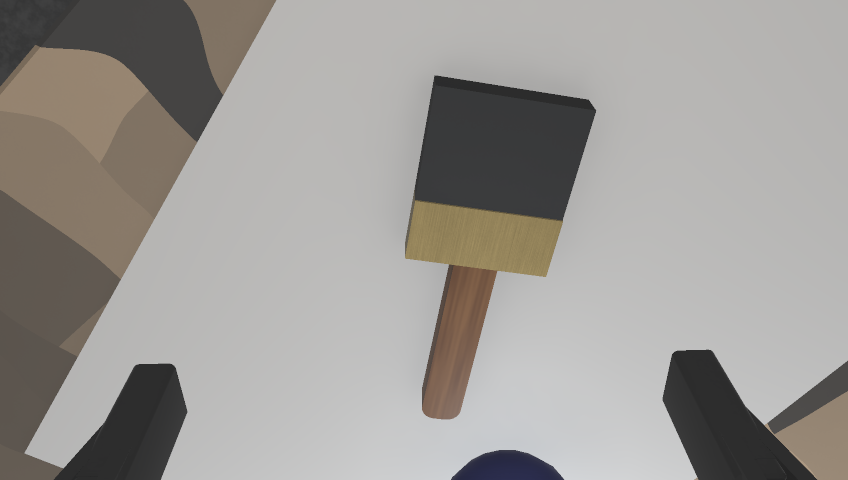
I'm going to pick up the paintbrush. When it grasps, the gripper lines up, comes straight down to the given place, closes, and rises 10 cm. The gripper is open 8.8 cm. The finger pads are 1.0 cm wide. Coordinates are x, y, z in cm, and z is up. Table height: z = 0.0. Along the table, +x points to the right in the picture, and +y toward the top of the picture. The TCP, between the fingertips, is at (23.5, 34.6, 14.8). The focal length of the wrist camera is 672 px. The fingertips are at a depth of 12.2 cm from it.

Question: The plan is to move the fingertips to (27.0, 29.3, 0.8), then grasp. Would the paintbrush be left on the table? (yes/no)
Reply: no
